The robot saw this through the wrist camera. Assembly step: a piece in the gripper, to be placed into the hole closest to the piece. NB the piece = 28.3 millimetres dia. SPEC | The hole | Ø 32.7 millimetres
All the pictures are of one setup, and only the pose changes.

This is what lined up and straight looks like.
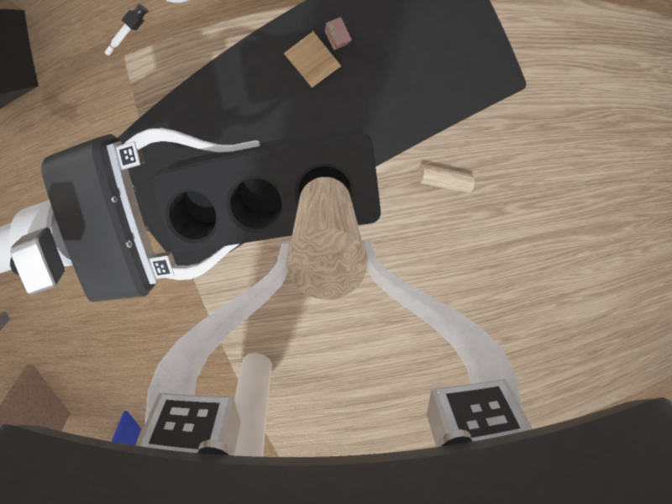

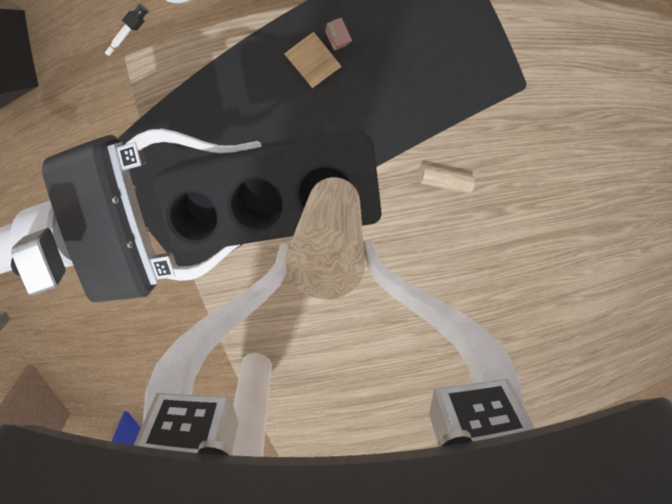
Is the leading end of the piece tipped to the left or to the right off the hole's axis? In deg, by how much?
4° right

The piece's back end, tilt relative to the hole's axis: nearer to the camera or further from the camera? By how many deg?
1° nearer
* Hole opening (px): (325, 194)
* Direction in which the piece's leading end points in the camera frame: [0.04, -0.40, 0.91]

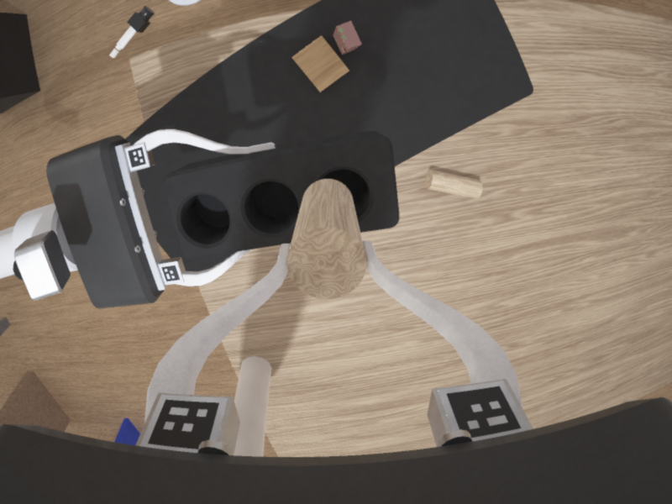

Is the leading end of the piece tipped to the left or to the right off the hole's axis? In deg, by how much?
1° right

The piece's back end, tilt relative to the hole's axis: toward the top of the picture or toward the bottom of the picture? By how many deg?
0°

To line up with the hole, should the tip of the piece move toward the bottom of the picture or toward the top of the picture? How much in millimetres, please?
0.6 mm up
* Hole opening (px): (342, 197)
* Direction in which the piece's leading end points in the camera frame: [-0.02, -0.39, 0.92]

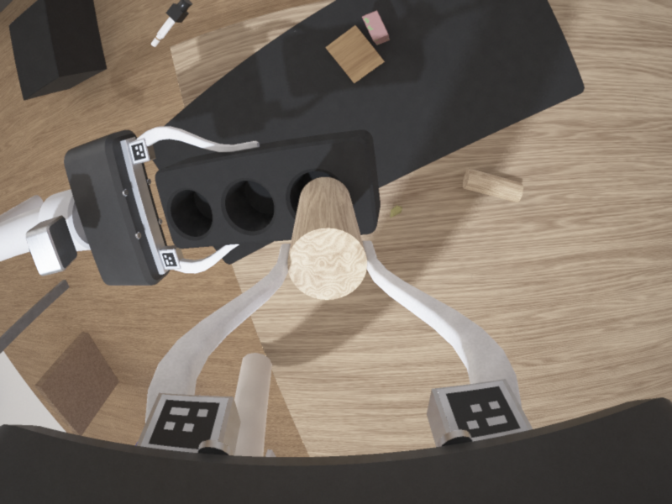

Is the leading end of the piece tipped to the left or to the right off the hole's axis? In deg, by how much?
12° left

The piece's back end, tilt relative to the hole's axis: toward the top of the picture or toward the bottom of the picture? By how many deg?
1° up

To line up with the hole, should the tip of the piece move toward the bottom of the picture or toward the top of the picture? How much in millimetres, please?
0.5 mm down
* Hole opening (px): (316, 200)
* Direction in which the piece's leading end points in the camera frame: [-0.04, -0.41, 0.91]

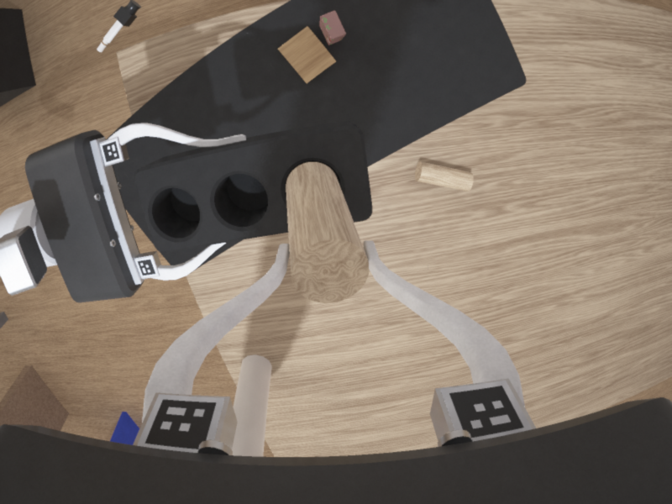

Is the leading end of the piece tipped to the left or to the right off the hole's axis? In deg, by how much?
6° left

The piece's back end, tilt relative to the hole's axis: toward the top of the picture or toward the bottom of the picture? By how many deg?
9° down

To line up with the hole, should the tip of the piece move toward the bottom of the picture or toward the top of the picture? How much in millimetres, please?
3.8 mm down
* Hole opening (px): (312, 189)
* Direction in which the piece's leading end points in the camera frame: [-0.14, -0.54, 0.83]

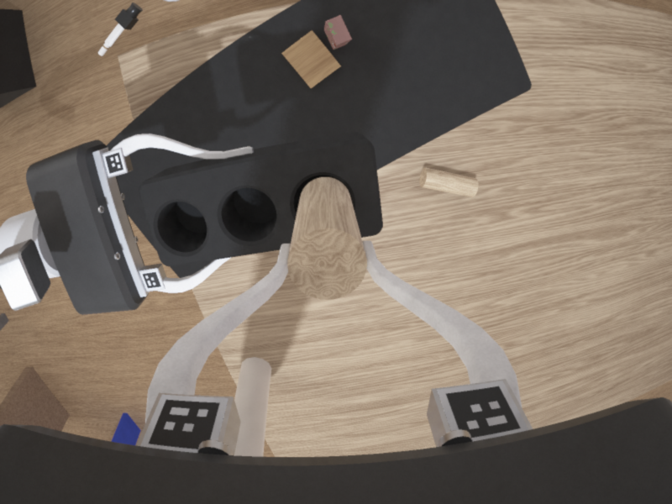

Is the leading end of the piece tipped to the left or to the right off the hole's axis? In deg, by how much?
0°

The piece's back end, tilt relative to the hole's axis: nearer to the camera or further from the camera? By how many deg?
0°

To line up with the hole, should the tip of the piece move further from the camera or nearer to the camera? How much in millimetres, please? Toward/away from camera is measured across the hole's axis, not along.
1.6 mm further
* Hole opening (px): (322, 204)
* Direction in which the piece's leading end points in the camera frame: [-0.04, -0.41, 0.91]
